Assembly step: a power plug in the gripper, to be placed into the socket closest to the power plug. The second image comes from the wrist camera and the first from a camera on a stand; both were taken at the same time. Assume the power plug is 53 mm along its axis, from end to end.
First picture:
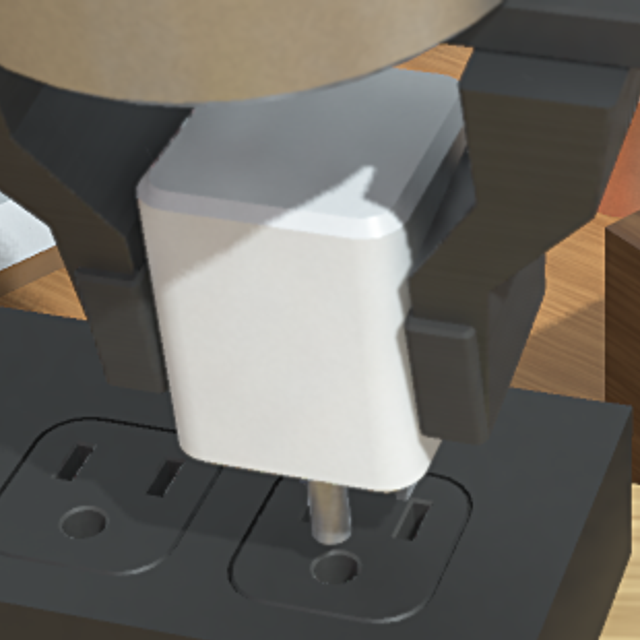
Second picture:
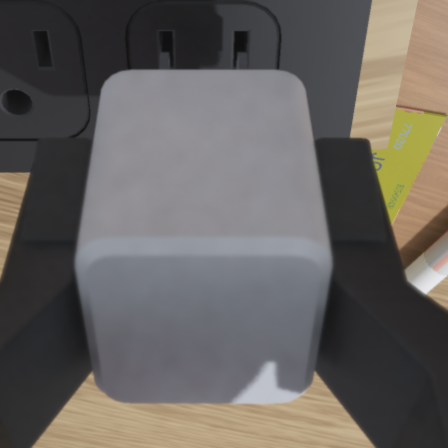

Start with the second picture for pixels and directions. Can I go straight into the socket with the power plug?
Yes. It's lined up and straight, so guide it straight in.
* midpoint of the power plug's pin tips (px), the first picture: (348, 504)
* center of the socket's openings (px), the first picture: (351, 536)
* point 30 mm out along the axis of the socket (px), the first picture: (331, 342)
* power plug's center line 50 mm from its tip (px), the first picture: (311, 154)
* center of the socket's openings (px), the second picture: (203, 76)
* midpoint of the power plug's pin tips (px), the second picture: (203, 93)
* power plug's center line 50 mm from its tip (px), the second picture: (203, 319)
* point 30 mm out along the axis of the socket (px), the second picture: (203, 188)
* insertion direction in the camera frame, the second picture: [0.00, -0.71, 0.70]
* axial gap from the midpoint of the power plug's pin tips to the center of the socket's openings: 5 mm
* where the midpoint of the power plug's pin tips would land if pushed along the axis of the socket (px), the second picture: (203, 75)
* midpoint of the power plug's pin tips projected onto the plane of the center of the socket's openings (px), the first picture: (351, 536)
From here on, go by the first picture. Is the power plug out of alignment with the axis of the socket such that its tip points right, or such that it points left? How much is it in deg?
0 degrees
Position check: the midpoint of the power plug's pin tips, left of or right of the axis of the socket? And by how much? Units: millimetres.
0 mm
